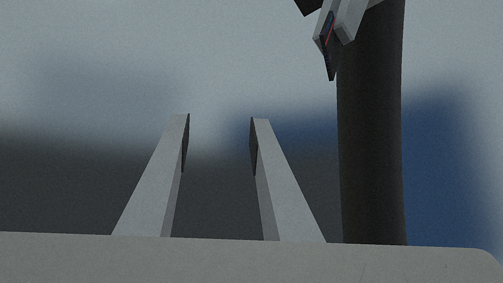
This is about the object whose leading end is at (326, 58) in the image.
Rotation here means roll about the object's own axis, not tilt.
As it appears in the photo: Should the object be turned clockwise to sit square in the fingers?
No

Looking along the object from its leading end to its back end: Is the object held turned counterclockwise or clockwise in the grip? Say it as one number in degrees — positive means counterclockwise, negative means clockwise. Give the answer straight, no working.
-19
